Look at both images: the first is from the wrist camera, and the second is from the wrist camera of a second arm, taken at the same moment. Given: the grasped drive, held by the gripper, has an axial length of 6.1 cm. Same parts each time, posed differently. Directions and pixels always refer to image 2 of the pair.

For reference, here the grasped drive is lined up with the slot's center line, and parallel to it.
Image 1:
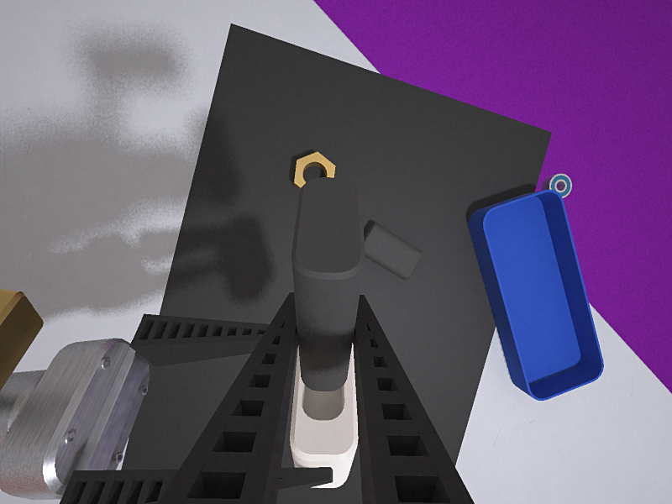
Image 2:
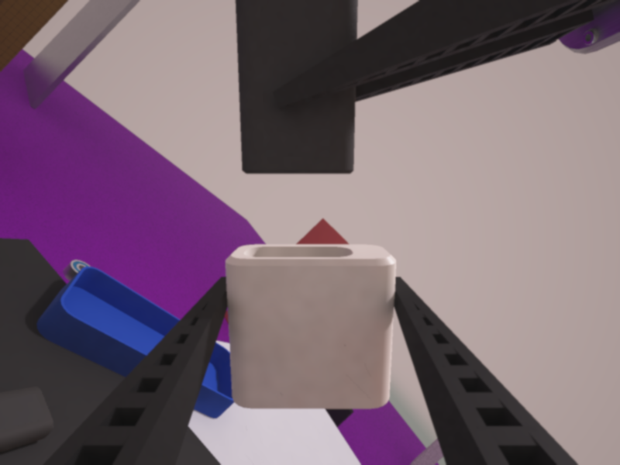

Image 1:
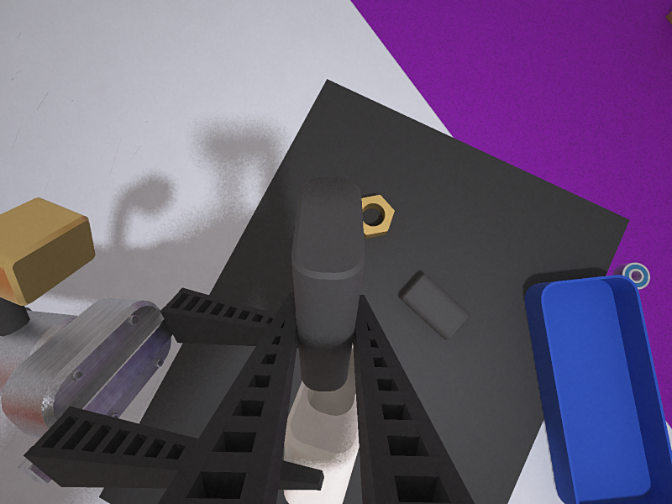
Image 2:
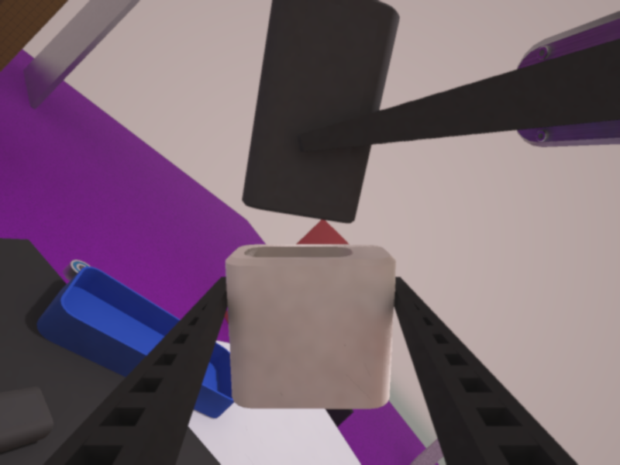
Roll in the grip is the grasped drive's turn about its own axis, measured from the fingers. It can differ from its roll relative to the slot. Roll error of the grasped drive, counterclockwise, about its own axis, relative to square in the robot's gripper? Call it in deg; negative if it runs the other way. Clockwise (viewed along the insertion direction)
0
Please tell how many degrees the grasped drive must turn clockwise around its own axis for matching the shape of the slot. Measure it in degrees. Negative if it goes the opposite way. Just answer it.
15
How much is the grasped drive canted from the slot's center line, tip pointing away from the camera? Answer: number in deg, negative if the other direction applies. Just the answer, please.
1
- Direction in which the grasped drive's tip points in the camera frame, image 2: [-0.19, 0.96, 0.20]
